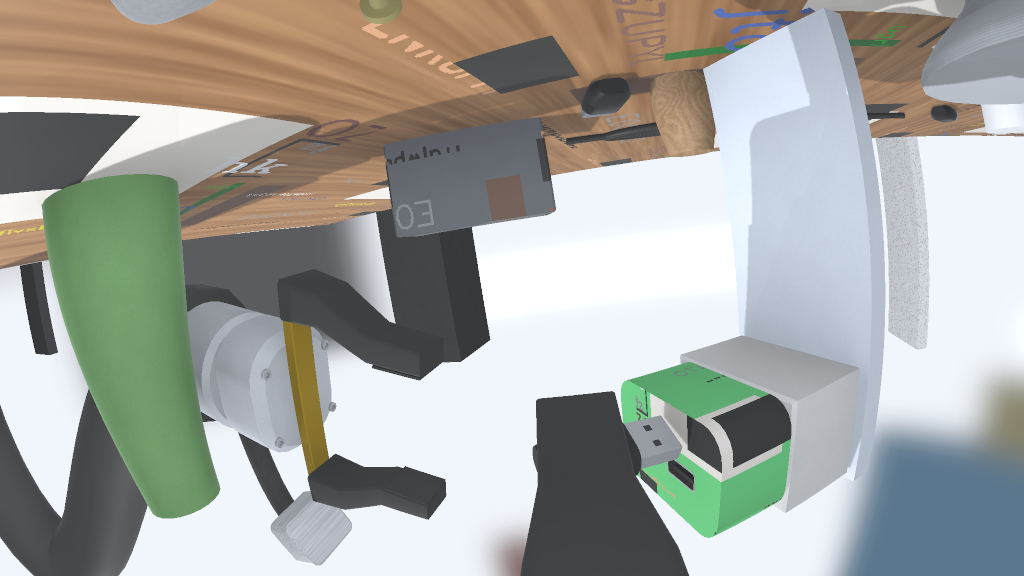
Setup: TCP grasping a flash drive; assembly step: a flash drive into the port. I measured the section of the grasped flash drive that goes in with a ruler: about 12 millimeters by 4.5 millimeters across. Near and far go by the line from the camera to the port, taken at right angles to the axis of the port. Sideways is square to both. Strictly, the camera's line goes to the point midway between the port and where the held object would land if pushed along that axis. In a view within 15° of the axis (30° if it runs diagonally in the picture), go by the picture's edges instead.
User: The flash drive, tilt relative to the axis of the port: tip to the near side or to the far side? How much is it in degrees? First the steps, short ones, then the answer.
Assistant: If it were straight, the flash drive would be seen about 63° from end-on
It's seen about 61° from end-on
Its tail end leans 63 - 61 = 2° to the near side, so its tip points to the far side
Answer: Far side, 2 degrees
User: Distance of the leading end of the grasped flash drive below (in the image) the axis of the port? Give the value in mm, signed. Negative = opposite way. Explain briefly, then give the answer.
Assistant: Tip at [669, 436], port at [680, 472]
Gap along the axis ≈ 1.9 mm
Pushed straight in, it lands at [675, 434]
Its miss has a component of 37.8 px toward the top of the picture
Scale that way ≈ 3.77 px/mm
Offset = 37.8 / 3.77 = 10.0 mm
Answer: -10.0
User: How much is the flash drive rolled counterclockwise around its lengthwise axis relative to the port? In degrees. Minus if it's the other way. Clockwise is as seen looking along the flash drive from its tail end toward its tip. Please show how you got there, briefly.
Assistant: Across its tip, its midline runs from [659, 420] to [680, 453]
Matched to the port, that would run from [657, 427] to [682, 445]
So it's rolled about 22° clockwise
Answer: -22
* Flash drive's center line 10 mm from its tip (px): [635, 445]
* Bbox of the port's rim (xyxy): [668, 455, 694, 491]
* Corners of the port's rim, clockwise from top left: [668, 455], [694, 475], [693, 491], [668, 470]
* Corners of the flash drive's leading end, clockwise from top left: [661, 414], [683, 446], [678, 459], [657, 426]
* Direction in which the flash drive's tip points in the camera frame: [0.97, -0.09, 0.21]
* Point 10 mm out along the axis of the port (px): [647, 485]
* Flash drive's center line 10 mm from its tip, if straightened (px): [635, 448]
